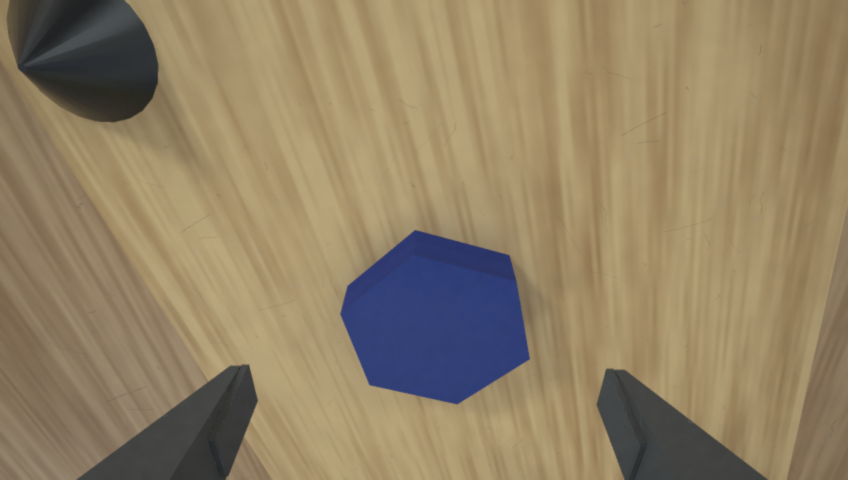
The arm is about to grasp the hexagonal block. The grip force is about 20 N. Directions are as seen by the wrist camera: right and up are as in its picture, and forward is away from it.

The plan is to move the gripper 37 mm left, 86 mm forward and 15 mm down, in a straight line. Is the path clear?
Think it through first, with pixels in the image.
Path of the gripper's tip: (426, 384) to (345, 361)
Height above the table: 67 mm to 1 mm
After 70 mm, a finger hits the hexagonal block at (483, 354).
Answer: No
